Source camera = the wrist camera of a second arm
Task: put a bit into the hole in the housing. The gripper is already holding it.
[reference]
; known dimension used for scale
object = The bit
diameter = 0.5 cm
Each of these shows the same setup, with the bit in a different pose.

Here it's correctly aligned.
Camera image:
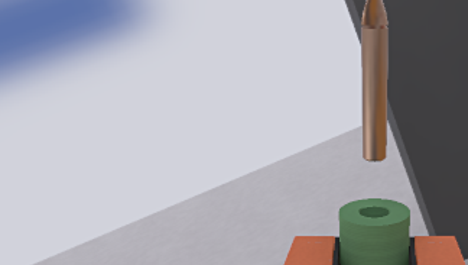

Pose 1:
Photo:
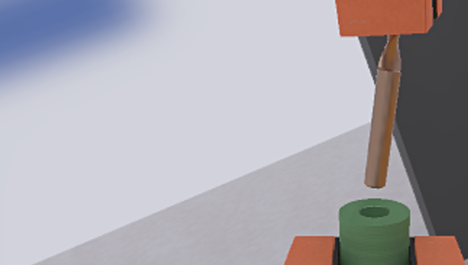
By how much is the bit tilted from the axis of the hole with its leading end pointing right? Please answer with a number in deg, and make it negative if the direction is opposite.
-7.1

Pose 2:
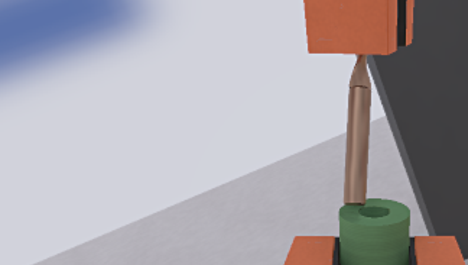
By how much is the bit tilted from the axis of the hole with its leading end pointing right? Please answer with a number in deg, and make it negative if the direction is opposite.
-3.4

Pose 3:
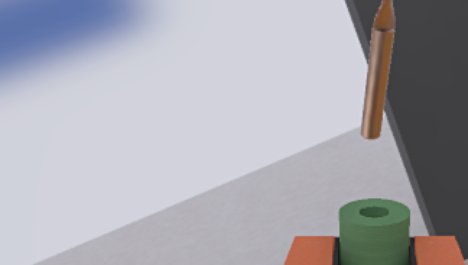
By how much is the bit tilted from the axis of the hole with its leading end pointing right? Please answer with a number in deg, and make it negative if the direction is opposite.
-7.1

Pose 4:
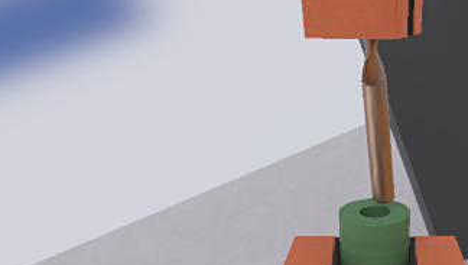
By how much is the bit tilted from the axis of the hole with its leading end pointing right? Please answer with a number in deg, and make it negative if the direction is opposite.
4.9

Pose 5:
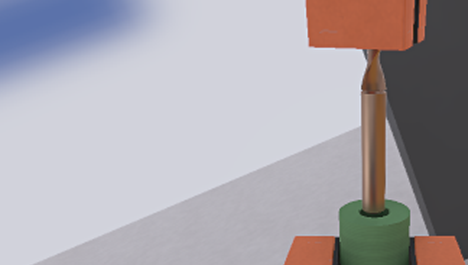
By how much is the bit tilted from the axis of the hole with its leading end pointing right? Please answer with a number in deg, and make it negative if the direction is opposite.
0.0

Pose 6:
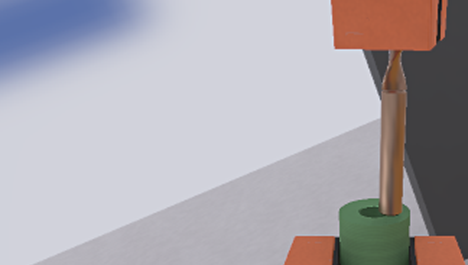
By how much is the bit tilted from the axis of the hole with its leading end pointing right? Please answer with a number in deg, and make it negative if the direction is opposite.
-0.9
